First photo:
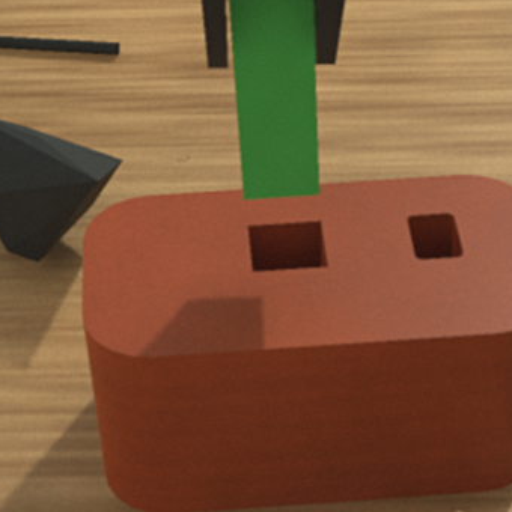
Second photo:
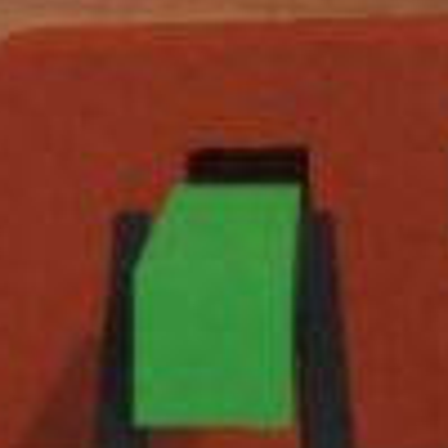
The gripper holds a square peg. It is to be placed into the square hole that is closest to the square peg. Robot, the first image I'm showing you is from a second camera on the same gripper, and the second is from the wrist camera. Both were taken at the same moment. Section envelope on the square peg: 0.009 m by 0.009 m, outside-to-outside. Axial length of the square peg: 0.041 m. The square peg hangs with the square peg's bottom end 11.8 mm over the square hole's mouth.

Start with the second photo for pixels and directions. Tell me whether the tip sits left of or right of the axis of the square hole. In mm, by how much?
0.7 mm left
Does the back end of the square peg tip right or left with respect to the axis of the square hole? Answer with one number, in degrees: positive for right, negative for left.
-1
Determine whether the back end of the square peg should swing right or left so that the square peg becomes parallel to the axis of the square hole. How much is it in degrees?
1° right
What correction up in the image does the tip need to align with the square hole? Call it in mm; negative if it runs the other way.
1.3
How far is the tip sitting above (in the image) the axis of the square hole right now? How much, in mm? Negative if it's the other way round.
-1.3
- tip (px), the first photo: [279, 174]
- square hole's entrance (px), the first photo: [287, 246]
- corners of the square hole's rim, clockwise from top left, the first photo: [247, 225], [321, 220], [328, 267], [252, 272]
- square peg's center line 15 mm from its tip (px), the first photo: [273, 65]
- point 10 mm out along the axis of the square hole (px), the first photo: [285, 180]
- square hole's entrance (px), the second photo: [248, 209]
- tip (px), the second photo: [237, 248]
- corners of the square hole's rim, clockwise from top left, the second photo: [184, 149], [309, 145], [312, 269], [188, 273]
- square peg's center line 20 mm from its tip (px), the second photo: [226, 291]
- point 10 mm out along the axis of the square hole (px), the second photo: [247, 226]
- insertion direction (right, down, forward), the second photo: [0.02, -0.06, 1.00]
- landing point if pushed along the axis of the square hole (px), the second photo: [239, 226]
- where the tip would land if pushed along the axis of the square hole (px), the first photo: [281, 252]
